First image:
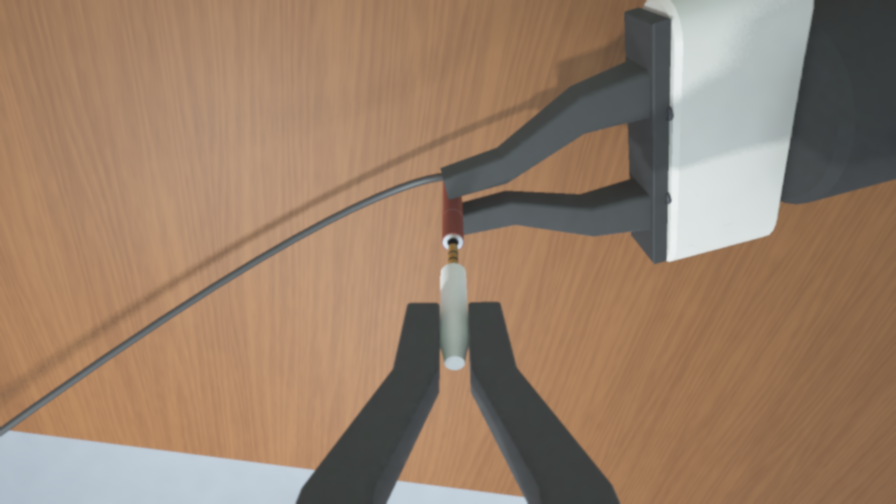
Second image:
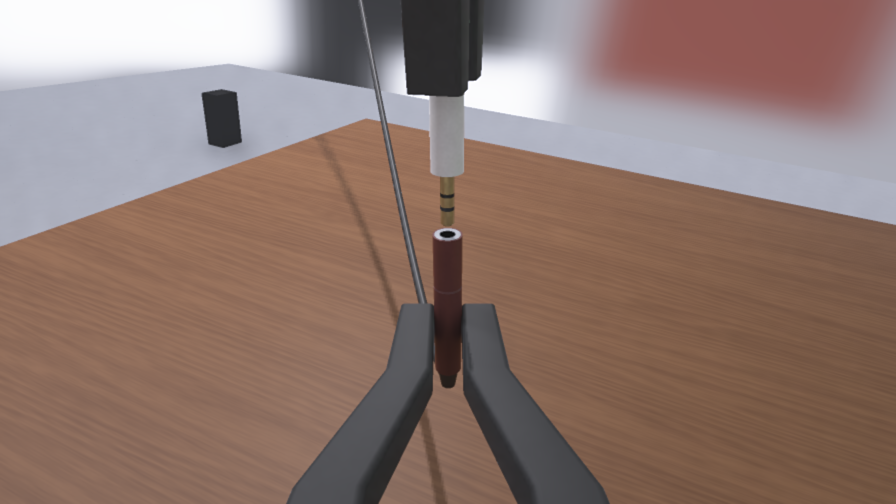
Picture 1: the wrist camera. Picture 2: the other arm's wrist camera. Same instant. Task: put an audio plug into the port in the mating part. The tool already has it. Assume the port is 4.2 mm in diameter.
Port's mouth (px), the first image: (452, 242)
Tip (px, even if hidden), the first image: (453, 247)
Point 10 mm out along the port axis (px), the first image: (453, 260)
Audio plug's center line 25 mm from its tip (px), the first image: (453, 296)
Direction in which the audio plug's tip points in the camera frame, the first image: [0.00, -0.59, 0.81]
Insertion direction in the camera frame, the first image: [0.00, -0.59, 0.81]
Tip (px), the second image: (447, 224)
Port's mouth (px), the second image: (447, 234)
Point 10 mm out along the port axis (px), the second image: (447, 197)
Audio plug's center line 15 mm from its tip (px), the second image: (447, 167)
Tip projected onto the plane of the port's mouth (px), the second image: (447, 234)
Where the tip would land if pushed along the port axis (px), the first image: (452, 242)
